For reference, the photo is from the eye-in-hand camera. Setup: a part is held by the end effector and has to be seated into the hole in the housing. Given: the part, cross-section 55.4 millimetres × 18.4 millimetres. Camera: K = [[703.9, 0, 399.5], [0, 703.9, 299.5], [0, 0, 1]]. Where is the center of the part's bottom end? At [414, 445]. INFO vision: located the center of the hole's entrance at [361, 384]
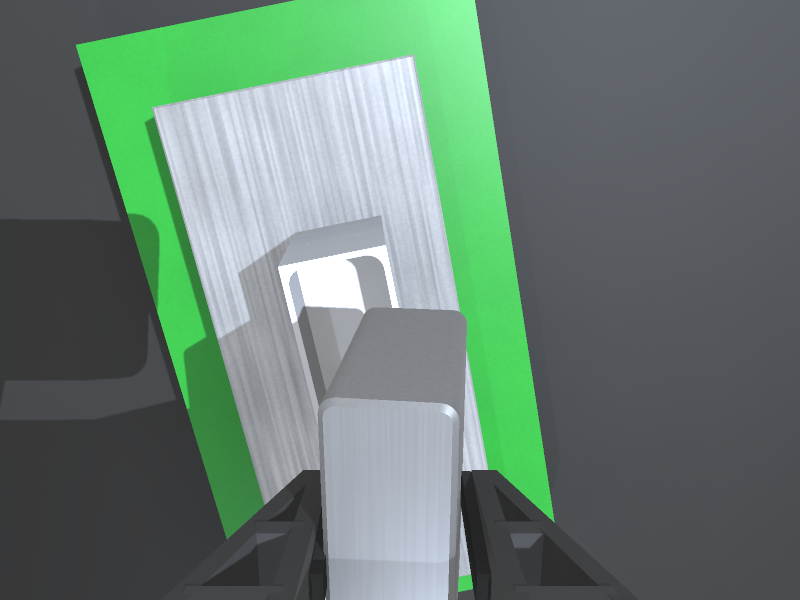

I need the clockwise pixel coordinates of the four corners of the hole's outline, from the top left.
[285, 271], [380, 252], [429, 487], [343, 504]

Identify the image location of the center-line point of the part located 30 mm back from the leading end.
[394, 550]

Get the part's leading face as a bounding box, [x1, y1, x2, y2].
[368, 309, 462, 566]

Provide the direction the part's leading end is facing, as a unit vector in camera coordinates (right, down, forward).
[0.12, -0.32, 0.94]

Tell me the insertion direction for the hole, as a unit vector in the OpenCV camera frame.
[-0.05, -0.27, 0.96]

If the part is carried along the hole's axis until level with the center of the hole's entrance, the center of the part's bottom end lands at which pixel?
[405, 388]

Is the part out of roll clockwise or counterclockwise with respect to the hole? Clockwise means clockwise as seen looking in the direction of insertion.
Clockwise

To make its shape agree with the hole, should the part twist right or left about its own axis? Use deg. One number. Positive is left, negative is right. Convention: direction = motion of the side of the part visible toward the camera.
11.0

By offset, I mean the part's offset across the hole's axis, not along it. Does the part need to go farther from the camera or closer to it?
Closer to the camera, by 1.6 mm.

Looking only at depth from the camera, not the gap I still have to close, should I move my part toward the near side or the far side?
Toward the near side.

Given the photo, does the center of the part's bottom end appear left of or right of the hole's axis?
Right

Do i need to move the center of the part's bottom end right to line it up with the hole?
No

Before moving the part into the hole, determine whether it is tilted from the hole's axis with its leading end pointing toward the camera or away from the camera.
Toward

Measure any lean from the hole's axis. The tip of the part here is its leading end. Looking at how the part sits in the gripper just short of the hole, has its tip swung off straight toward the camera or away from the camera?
Its tip has swung 2.5° toward the camera.

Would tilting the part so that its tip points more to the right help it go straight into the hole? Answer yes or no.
no
